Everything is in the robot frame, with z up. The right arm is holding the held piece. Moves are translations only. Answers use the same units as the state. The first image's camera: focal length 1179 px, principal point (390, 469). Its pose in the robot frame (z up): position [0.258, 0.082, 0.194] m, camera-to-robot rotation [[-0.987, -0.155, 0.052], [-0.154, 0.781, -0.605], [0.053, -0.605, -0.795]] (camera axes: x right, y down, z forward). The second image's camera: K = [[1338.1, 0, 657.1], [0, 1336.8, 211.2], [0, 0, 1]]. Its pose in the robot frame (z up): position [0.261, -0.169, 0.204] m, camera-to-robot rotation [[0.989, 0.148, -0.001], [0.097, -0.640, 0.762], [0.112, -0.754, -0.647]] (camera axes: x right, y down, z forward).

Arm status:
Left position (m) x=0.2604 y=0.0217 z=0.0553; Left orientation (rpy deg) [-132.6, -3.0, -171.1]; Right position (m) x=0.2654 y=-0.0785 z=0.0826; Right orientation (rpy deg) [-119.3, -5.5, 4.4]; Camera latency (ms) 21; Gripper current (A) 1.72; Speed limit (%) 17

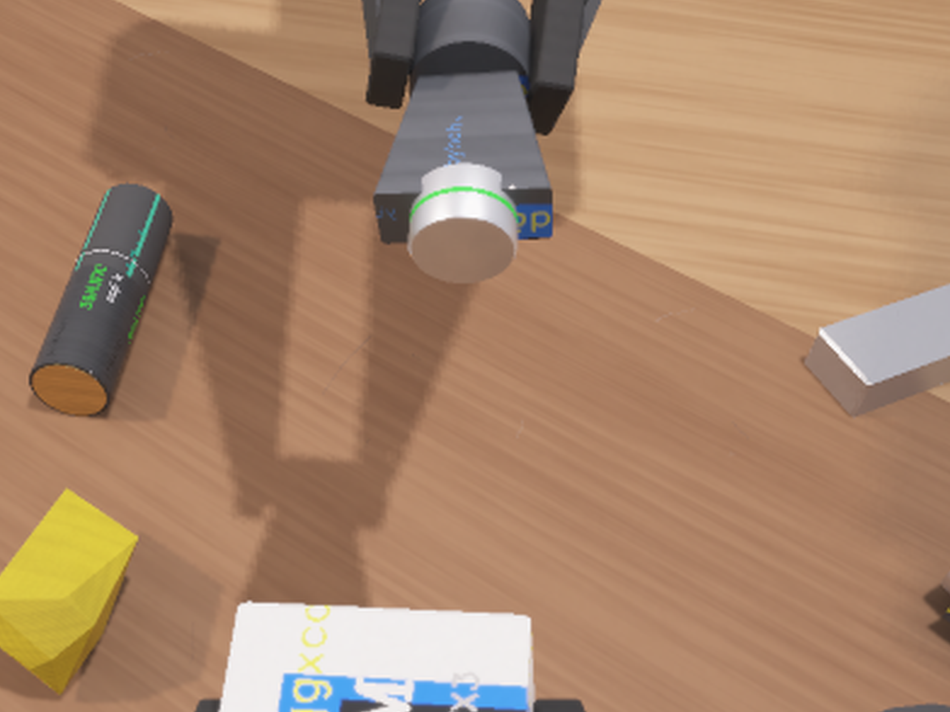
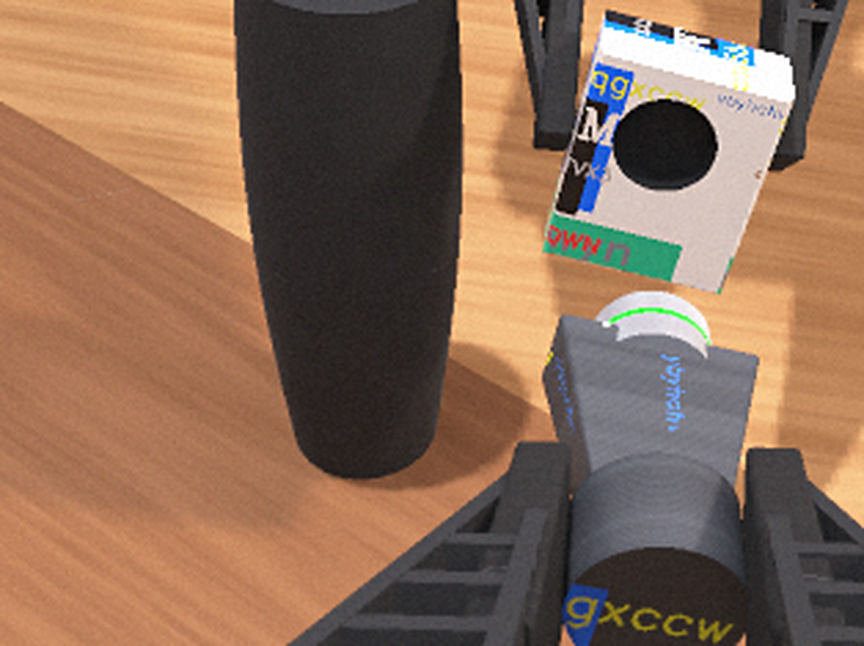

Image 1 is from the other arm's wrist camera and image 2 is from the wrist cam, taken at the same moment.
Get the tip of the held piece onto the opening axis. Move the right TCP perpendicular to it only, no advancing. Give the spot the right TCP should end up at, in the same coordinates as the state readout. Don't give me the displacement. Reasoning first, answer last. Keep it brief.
Now at x=0.2654 y=-0.0785 z=0.0826
Move by x=0.0018 y=-0.0006 z=-0.0047
x: 0.2654 + 0.0018 = 0.2672
y: -0.0785 - 0.0006 = -0.0791
z: 0.0826 - 0.0047 = 0.0779
Final answer: x=0.2672 y=-0.0791 z=0.0779
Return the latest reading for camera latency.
21 ms
